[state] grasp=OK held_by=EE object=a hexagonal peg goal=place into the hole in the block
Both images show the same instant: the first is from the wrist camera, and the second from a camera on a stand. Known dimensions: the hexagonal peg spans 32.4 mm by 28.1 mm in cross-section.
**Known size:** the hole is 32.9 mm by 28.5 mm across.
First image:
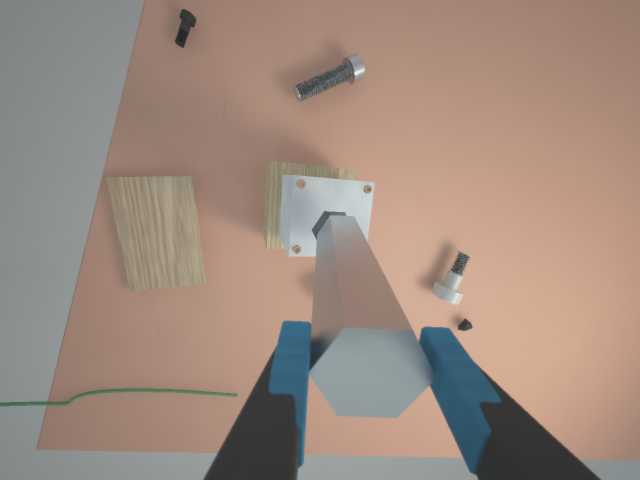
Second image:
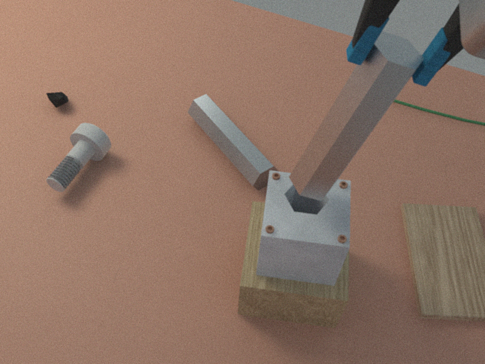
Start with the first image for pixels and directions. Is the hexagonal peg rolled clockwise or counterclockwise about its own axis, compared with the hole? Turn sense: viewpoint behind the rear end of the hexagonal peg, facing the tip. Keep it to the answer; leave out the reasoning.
counterclockwise

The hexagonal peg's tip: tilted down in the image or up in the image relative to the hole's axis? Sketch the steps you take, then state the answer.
Tip at [340, 235]
50 mm back along its center line: [347, 265]
If it were straight, that would be at [374, 257]
The difference has a component of 6.7 px down in the image
At about 1.88 px/mm, that's 6.7 / 1.88 = 3.6 mm
Its rear end leans asin(3.6 / 50) = 4° that way, so its tip points up in the image
Answer: up
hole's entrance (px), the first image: [332, 230]
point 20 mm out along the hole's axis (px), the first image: [342, 236]
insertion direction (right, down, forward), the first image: [-0.26, -0.24, 0.94]
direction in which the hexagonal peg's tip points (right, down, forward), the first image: [0.01, -0.31, 0.95]
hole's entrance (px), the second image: [306, 197]
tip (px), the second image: [310, 182]
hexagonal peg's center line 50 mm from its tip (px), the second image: [341, 134]
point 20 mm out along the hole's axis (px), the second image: [310, 180]
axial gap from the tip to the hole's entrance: 17.5 mm
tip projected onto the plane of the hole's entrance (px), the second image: [306, 196]
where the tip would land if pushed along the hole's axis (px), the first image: [332, 230]
